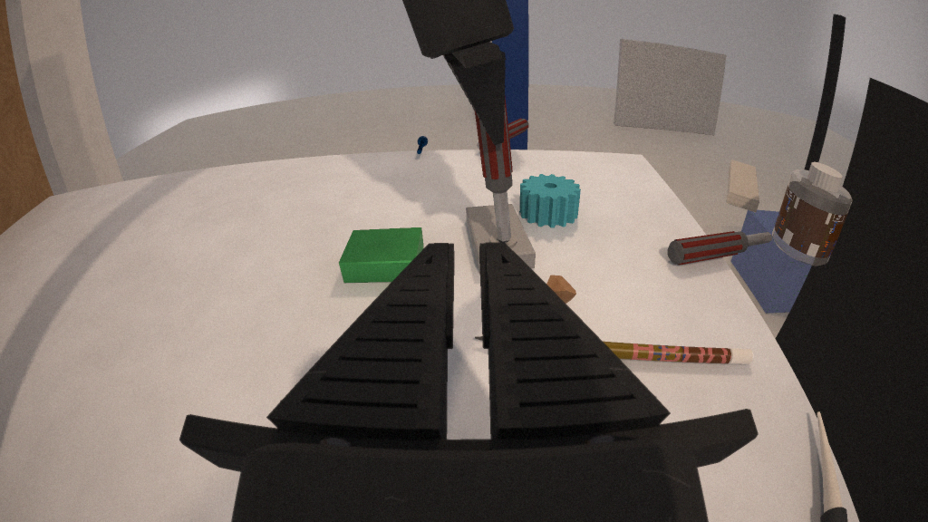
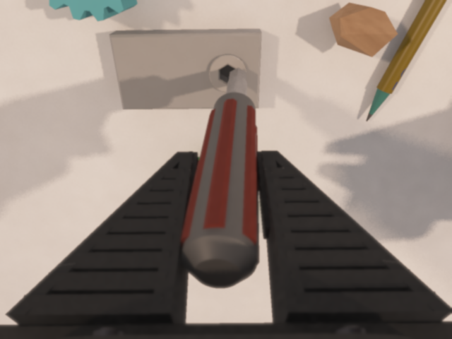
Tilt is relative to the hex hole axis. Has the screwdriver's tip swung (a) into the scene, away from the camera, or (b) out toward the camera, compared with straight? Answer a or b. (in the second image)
b
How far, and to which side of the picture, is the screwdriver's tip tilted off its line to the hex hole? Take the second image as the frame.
4° to the right
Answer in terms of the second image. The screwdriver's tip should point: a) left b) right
a
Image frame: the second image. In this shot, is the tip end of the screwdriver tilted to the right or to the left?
It's tilted to the right.
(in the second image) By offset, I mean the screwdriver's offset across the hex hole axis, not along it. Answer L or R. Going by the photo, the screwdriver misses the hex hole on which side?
R
